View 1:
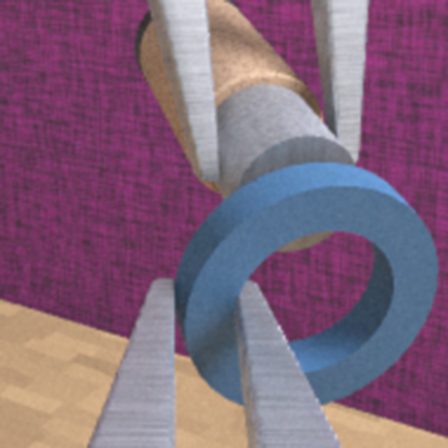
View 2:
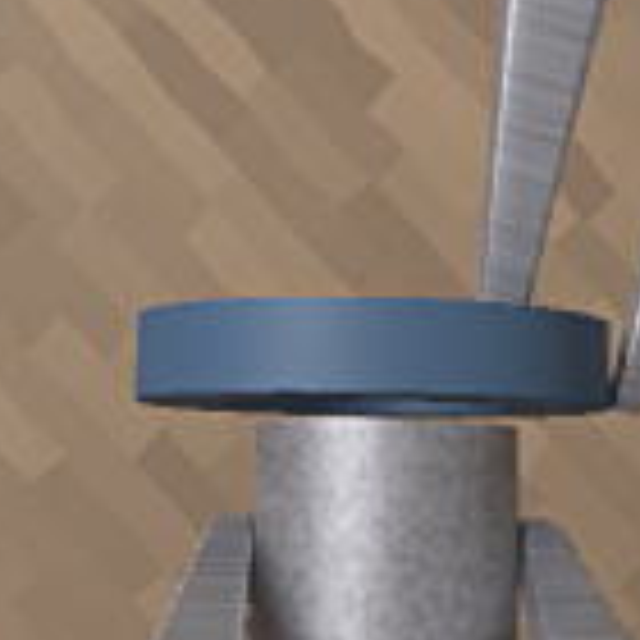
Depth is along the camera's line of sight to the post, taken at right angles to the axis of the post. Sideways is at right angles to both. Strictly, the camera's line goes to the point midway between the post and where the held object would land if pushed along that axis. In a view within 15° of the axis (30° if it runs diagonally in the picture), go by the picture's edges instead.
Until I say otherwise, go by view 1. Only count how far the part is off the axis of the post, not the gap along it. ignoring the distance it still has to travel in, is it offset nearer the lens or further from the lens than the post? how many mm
further from the lens, 12.9 mm
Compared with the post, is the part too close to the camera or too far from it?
Too far
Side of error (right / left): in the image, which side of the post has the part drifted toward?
Left
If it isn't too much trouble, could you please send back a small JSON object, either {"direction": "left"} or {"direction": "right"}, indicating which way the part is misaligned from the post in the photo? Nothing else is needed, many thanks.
{"direction": "left"}
